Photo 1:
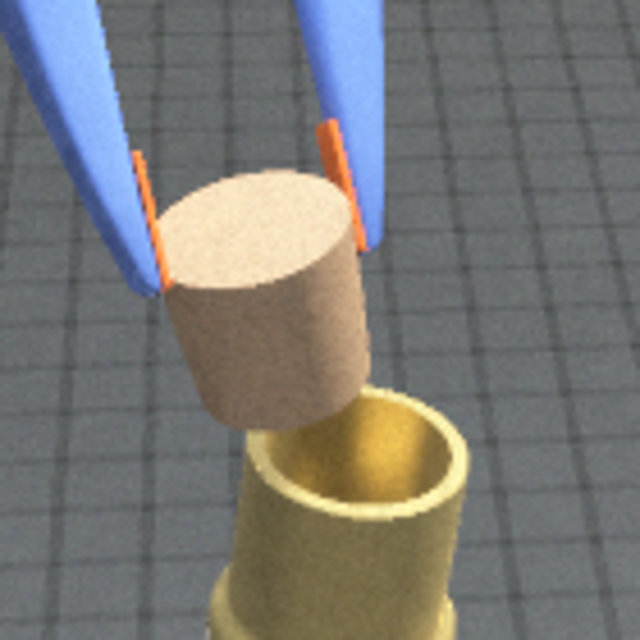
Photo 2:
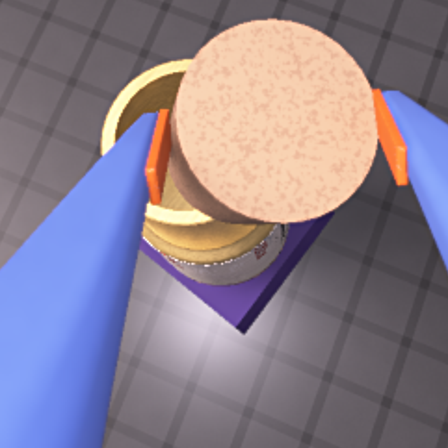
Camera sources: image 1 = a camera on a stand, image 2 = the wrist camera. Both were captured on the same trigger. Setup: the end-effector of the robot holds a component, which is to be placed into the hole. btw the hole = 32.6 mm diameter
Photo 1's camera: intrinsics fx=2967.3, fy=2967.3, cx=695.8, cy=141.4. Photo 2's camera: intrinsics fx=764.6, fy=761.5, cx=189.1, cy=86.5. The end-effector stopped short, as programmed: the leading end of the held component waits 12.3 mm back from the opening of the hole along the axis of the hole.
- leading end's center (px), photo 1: [285, 379]
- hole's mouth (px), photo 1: [358, 448]
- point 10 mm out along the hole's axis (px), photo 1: [365, 401]
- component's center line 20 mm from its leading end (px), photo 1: [262, 283]
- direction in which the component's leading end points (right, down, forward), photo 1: [0.12, 0.84, 0.53]
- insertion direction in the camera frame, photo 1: [-0.18, 0.86, 0.48]
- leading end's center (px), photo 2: [237, 151]
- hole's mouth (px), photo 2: [186, 138]
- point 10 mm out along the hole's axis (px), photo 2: [179, 124]
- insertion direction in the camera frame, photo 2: [0.13, 0.36, 0.93]
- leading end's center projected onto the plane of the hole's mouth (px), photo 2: [241, 167]
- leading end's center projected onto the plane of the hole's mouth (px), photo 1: [278, 437]

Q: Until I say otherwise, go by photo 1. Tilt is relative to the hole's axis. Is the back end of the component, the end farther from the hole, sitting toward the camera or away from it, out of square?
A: Toward the camera

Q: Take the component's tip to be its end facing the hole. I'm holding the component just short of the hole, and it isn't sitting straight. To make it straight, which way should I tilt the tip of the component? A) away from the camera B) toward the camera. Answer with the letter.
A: B

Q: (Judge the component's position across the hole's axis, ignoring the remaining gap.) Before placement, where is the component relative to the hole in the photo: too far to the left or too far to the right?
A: It's too far to the left.

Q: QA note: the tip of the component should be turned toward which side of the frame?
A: Left

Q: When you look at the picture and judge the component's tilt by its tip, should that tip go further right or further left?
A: The tip should go further left.

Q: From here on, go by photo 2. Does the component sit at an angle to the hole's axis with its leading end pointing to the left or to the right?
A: left

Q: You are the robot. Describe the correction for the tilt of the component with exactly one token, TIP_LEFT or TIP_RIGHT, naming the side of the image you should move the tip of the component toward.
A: TIP_RIGHT

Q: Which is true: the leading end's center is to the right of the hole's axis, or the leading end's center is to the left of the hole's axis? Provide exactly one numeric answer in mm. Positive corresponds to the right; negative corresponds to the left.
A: 9

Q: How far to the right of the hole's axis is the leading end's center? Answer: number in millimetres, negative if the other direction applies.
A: 9
